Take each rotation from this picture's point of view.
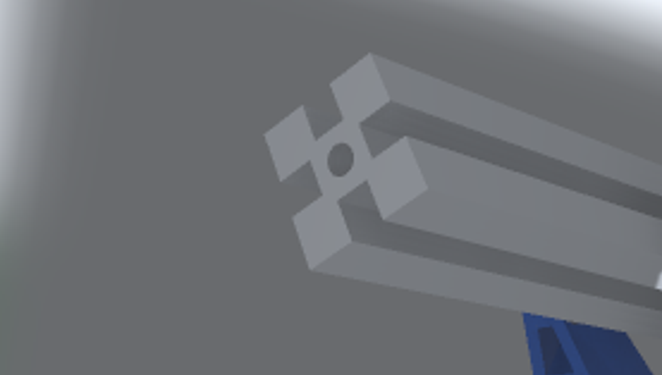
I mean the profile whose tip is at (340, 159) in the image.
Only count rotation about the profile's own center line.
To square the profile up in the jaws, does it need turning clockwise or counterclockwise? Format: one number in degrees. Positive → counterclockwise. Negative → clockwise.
-18
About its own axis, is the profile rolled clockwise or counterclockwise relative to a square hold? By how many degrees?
Counterclockwise, 18°
